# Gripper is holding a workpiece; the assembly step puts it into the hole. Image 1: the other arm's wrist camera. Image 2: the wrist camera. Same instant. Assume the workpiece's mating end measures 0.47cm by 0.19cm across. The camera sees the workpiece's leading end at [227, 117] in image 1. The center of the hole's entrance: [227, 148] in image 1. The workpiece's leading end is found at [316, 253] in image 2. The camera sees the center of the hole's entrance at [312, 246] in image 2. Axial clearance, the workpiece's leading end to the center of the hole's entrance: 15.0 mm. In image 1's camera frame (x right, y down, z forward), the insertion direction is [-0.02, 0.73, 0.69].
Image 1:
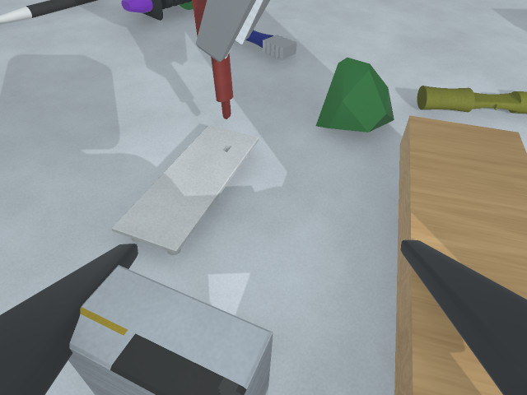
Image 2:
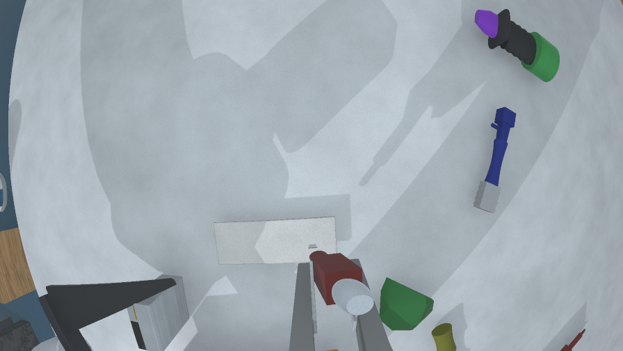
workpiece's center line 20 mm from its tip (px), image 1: [221, 70]
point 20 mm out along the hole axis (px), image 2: [313, 256]
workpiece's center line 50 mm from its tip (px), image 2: [336, 277]
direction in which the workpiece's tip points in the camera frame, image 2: [-0.13, 0.11, 0.99]
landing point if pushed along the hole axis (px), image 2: [315, 245]
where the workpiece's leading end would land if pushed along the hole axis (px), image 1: [228, 146]
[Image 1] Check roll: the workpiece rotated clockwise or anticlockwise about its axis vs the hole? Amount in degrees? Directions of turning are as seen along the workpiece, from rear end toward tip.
Unclear from this view: probably between 20 degrees clockwise and 10 degrees anticlockwise. A closer look or another angle would help.
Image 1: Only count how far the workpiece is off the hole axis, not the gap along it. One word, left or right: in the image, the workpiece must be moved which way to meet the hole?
left
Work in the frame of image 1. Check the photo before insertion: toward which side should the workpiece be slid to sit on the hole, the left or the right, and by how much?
The left, 0.7 mm
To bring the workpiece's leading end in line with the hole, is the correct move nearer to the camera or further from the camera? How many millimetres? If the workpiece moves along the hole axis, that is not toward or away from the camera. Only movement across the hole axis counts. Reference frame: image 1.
nearer, 1.4 mm
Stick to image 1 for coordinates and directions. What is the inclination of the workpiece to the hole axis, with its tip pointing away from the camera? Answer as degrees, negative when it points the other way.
-10
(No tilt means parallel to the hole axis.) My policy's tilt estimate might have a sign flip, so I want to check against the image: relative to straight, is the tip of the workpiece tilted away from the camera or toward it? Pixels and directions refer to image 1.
The tip is tilted toward the camera.
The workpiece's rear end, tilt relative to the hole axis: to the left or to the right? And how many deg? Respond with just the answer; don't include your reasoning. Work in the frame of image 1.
left, 3 degrees
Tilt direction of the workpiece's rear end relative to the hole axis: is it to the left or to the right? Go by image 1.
left
